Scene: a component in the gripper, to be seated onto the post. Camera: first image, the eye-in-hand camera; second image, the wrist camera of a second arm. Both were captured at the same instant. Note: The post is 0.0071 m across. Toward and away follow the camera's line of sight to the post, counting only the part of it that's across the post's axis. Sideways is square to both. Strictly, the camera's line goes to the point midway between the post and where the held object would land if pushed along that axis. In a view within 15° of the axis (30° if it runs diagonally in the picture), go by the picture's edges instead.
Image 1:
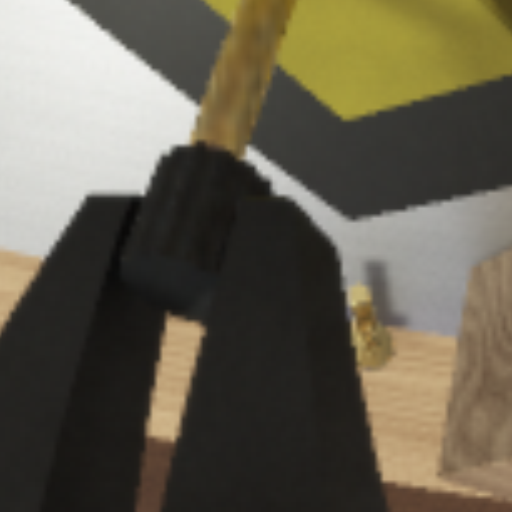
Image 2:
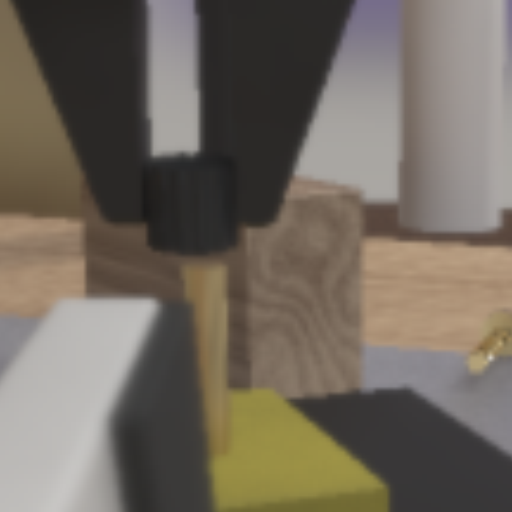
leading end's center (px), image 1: (218, 184)
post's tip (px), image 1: (213, 158)
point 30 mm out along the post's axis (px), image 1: (145, 401)
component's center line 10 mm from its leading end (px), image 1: (192, 258)
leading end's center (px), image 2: (194, 244)
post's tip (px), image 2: (204, 264)
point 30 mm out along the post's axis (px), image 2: (198, 84)
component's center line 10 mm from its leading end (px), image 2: (191, 186)
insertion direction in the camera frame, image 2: [-0.03, 0.96, 0.29]
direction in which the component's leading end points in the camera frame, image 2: [-0.03, 0.93, 0.37]
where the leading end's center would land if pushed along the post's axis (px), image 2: (194, 263)
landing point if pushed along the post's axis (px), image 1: (226, 159)
